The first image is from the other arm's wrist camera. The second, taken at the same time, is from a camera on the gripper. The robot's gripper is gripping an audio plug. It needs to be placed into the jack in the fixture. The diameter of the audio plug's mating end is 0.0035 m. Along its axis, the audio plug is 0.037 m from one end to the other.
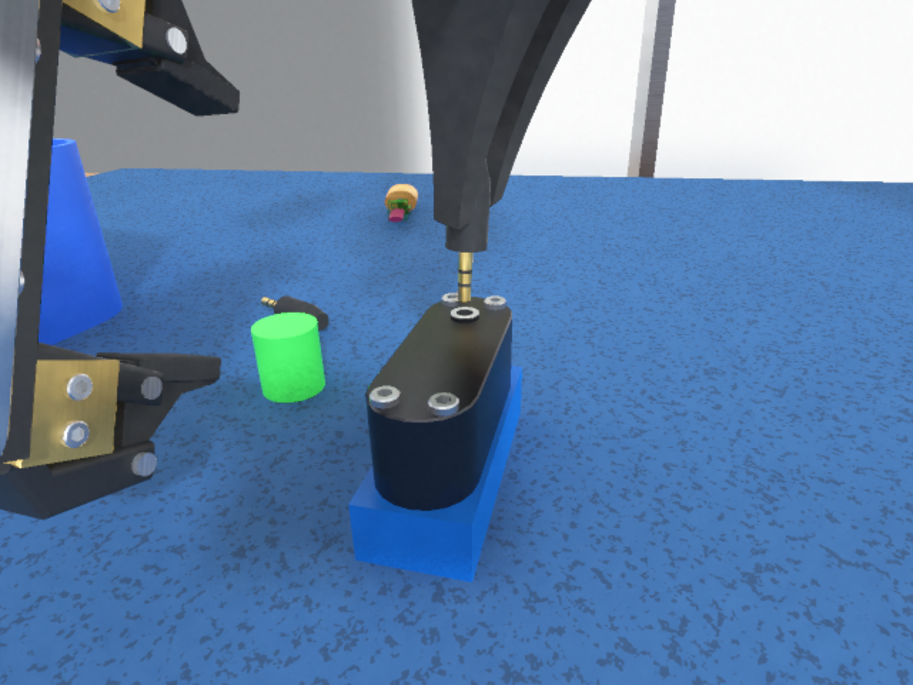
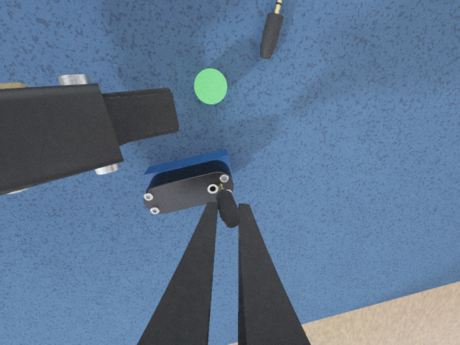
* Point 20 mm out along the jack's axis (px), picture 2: (214, 206)
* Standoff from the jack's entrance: 1 mm
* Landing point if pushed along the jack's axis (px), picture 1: (463, 304)

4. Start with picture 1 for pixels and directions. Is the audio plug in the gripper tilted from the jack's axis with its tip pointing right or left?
Left

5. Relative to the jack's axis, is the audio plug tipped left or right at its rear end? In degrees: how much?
Right, 3.1°
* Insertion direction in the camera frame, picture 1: [0.02, 0.90, 0.44]
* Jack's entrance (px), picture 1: (464, 312)
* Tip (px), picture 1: (463, 301)
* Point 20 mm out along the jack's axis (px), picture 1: (463, 233)
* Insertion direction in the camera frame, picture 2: [-0.11, -0.43, 0.90]
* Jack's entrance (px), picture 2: (212, 188)
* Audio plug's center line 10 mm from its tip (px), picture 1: (465, 263)
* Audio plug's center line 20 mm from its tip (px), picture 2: (226, 203)

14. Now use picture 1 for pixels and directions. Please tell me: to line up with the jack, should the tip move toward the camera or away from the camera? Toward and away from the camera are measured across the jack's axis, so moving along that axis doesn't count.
Toward

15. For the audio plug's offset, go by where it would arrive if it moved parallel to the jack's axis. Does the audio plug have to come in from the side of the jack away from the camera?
Yes
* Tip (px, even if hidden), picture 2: (220, 185)
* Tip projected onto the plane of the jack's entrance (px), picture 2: (220, 185)

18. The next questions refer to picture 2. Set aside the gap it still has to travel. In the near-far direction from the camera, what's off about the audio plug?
It's too near the camera.

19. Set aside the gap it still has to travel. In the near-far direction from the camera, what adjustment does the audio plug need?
Move it farther from the camera.

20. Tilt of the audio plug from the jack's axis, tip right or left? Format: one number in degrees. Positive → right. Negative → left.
-4.6
